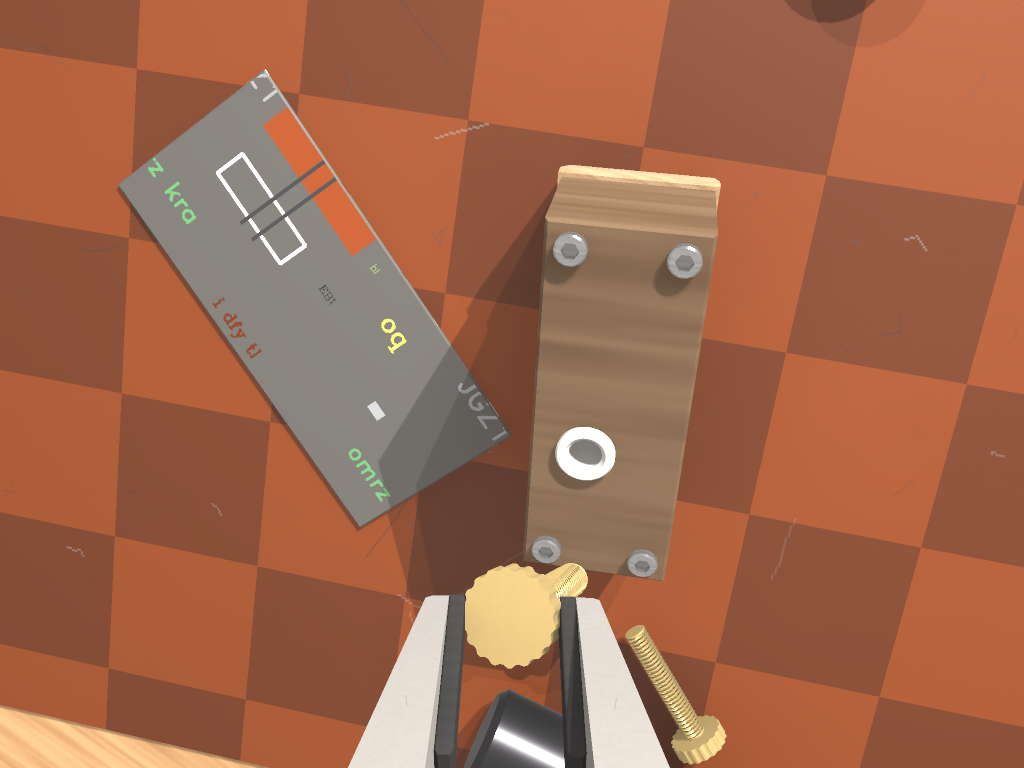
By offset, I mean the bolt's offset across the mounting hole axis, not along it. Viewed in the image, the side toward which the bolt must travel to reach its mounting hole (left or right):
Left

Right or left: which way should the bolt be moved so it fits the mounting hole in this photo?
left

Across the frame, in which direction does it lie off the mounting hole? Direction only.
right

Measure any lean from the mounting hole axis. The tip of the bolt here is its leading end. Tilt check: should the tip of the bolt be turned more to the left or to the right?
left

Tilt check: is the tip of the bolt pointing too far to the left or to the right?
right

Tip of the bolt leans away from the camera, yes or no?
Yes

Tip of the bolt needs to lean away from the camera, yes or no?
No

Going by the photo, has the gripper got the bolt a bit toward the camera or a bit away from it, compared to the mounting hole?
A bit away from the camera, 1.4 mm.

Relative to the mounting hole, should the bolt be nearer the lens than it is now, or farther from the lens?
Nearer

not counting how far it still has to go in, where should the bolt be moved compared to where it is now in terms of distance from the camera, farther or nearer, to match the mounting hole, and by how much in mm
nearer, 1.4 mm
